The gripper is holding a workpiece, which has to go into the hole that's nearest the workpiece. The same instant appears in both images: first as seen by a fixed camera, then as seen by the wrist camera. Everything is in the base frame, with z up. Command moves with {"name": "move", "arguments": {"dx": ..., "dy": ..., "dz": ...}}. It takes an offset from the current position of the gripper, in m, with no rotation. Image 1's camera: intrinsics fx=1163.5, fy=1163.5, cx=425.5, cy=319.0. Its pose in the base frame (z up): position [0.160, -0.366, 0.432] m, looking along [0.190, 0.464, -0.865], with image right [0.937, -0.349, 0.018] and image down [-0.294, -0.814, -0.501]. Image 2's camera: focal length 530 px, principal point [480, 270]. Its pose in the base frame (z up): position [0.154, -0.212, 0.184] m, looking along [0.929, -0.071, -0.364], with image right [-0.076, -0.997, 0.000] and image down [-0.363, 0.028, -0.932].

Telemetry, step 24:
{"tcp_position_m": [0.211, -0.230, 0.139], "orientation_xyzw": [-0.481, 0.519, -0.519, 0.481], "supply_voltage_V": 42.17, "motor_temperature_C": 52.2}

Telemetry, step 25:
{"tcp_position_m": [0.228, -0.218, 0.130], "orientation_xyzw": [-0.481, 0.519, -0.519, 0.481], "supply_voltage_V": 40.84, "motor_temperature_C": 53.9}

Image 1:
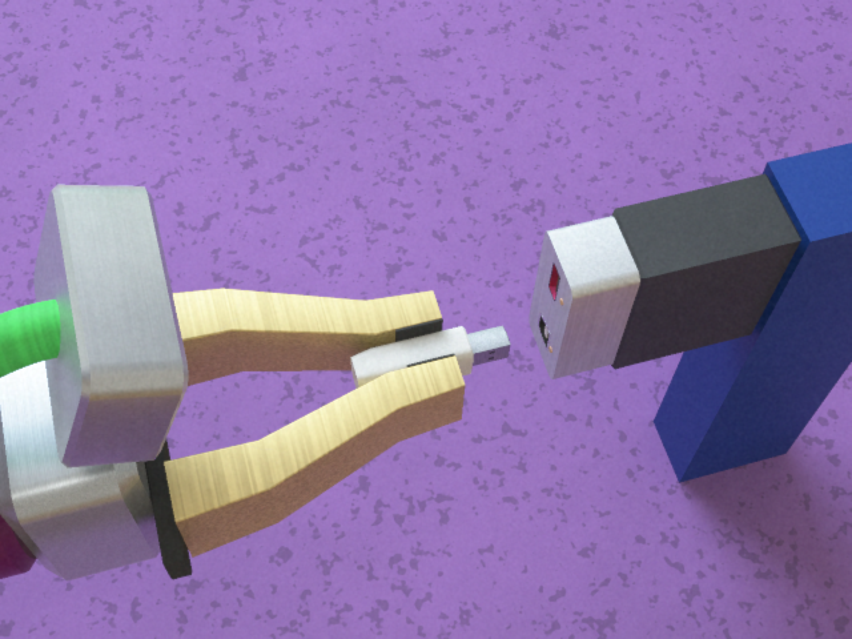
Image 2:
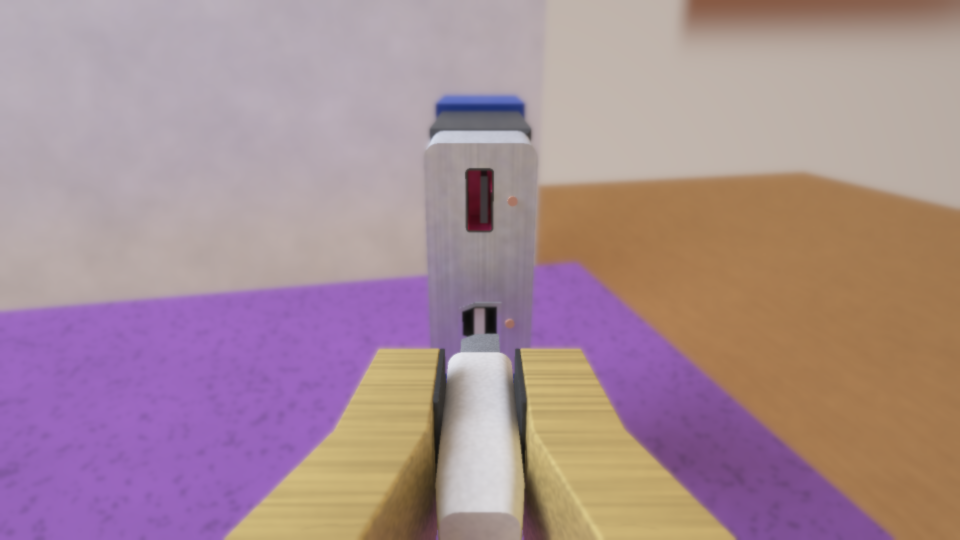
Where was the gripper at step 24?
[0.211, -0.230, 0.139]
